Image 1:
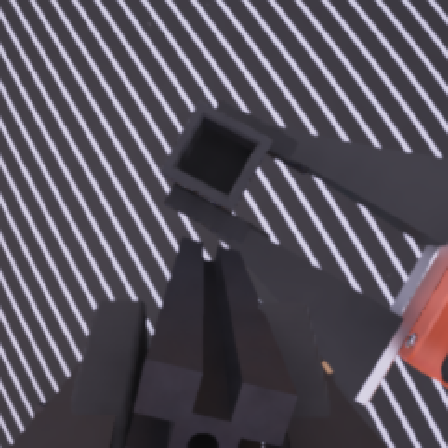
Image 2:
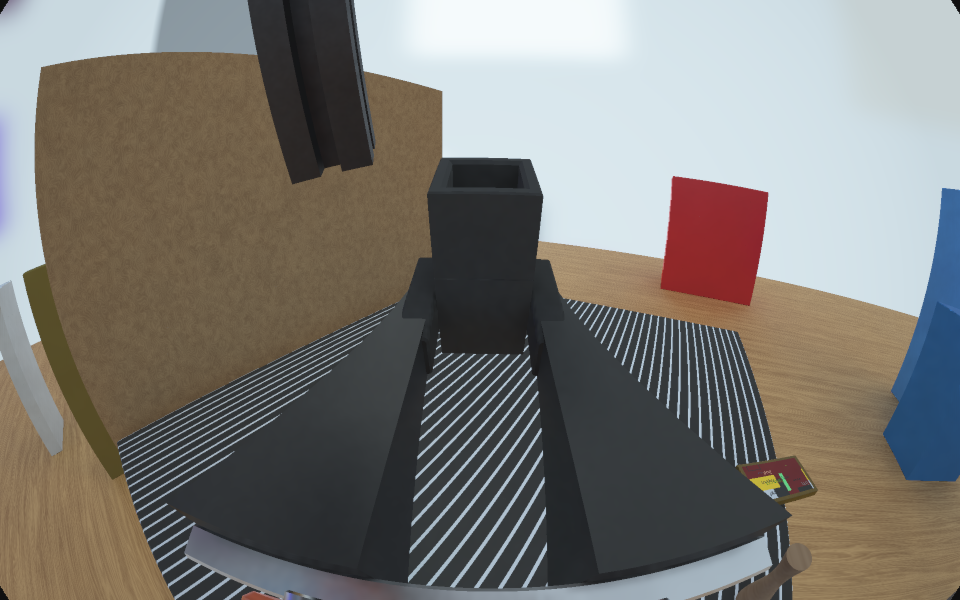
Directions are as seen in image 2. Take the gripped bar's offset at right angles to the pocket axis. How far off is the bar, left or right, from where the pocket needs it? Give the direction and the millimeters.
30.2 mm left
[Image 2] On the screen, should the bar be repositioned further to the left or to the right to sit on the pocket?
It should be repositioned further to the right.
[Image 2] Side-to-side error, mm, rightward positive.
-30.2 mm
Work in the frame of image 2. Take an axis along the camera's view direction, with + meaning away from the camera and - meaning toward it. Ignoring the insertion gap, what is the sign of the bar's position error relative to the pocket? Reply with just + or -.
-
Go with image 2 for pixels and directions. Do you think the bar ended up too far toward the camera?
Yes
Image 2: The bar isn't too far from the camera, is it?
No, it isn't.
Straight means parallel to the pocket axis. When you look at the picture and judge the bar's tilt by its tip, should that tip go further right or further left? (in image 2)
The tip should go further left.
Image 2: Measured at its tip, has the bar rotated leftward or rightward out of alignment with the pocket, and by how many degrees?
Rightward, 3°
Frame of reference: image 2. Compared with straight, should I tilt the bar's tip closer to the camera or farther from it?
Closer to the camera.
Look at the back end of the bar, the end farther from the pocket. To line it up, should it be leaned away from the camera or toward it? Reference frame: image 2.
Away
